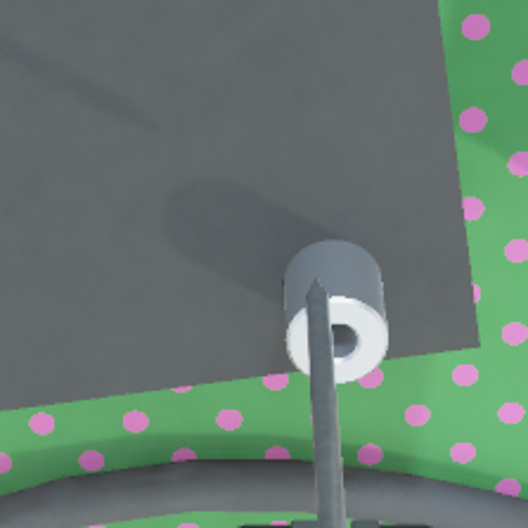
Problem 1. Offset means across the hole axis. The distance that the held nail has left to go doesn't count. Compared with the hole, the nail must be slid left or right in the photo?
Right
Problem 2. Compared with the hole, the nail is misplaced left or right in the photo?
Left
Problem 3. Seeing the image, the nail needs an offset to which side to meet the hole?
The right
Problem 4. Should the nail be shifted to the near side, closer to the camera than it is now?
No
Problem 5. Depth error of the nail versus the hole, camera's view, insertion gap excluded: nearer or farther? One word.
nearer
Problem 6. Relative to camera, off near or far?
Near
